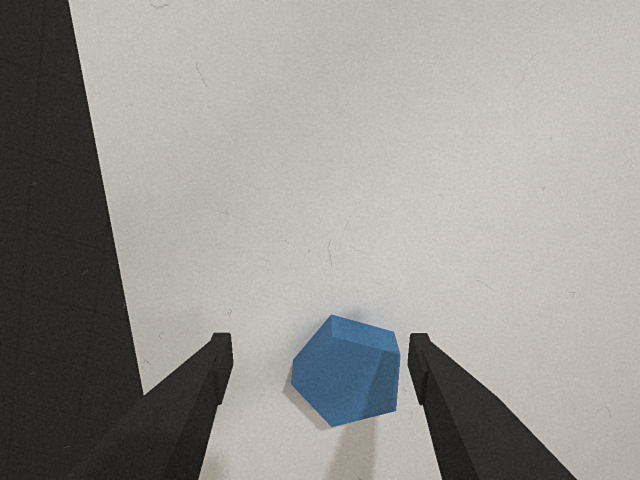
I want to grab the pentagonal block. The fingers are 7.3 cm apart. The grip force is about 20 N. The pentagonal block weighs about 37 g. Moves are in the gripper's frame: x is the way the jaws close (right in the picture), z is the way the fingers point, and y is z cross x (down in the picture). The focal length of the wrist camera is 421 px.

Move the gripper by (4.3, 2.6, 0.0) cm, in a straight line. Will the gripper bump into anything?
No
